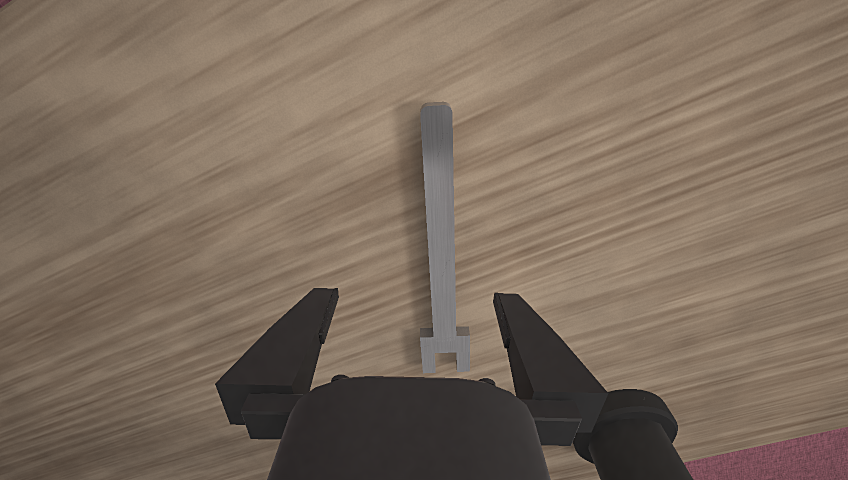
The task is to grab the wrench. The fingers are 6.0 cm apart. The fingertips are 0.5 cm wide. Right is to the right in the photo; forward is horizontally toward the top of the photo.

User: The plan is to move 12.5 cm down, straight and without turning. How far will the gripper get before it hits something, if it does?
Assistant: About 10.1 cm

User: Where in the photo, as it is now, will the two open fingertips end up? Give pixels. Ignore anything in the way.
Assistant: [375, 177] and [463, 180]
